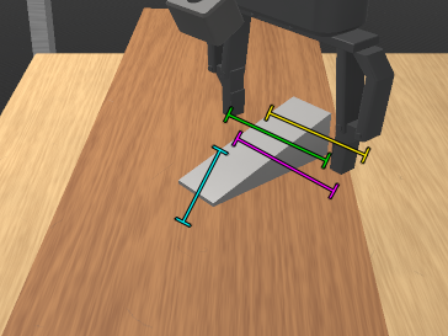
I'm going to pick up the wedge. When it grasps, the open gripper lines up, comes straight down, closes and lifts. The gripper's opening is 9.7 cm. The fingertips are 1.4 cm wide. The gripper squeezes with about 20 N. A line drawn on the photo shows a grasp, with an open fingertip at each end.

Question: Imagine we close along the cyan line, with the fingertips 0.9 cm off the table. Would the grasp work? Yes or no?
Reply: No
